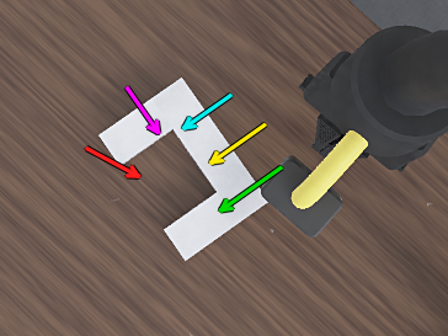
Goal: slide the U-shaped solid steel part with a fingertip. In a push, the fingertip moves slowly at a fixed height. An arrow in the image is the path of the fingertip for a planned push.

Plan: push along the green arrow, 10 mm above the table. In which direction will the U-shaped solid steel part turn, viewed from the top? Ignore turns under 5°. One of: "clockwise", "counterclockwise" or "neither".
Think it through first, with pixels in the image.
The push goes from (281, 167) to (221, 210).
In the image, it goes mostly left.
The center of mass is at (190, 163).
The push's line passes below the center of mass.
Pushing left, below the center of mass, turns it clockwise.
Answer: clockwise
